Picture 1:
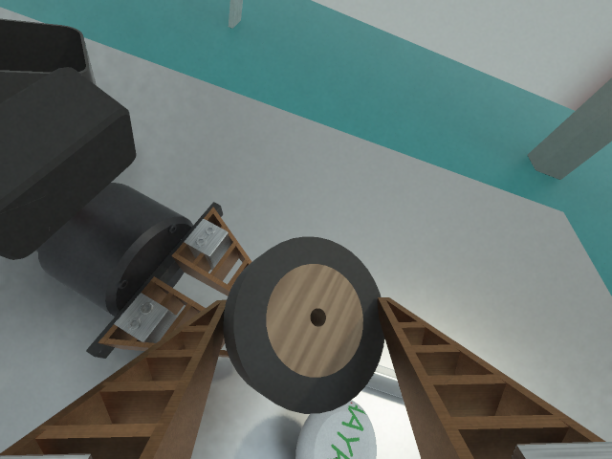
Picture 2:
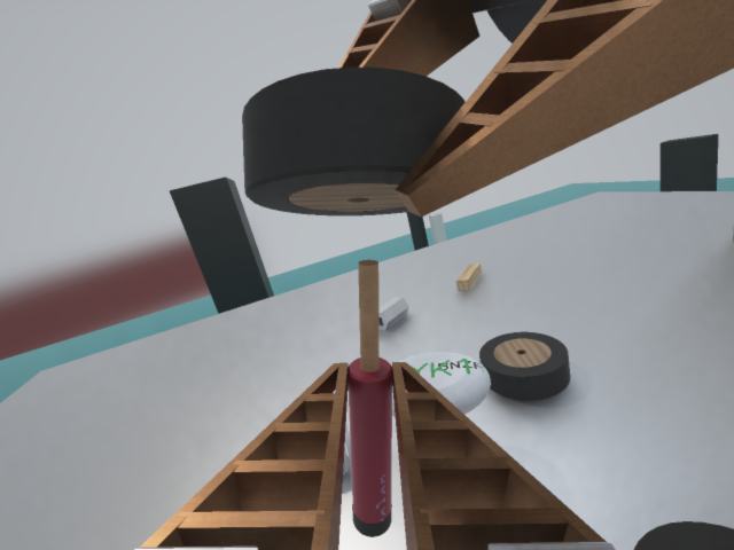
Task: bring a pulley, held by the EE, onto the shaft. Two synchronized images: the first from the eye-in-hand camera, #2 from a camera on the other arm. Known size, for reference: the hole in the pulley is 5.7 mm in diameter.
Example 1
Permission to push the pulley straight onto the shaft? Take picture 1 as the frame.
No. Tilt the pulley's tail end 16 deg to the left and 8 deg toward the top of the picture, pivoting on its leading end. Move the pulley 2 mm to the left and 2 mm toward the bottom of the picture. Then guide it straight on.

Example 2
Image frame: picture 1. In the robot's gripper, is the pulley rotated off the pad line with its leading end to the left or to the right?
Left
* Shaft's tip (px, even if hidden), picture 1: (287, 329)
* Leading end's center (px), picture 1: (296, 318)
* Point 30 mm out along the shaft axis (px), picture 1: (296, 316)
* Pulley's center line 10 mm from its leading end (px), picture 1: (307, 318)
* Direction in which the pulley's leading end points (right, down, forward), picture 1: [-0.42, 0.28, 0.86]
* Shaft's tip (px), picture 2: (368, 262)
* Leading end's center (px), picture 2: (358, 200)
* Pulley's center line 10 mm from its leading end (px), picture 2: (357, 159)
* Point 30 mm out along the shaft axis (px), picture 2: (366, 139)
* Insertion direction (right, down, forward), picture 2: [0.02, 0.95, 0.32]
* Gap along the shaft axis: 16 mm
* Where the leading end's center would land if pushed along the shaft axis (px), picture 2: (359, 261)
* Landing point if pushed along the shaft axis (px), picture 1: (291, 325)

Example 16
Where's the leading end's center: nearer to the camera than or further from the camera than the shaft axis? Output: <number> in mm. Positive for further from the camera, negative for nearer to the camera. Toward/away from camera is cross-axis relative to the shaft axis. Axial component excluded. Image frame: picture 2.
1

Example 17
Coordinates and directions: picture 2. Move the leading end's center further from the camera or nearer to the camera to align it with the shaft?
Nearer

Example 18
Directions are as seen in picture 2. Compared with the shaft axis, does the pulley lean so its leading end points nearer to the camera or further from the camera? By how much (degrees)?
18 deg nearer
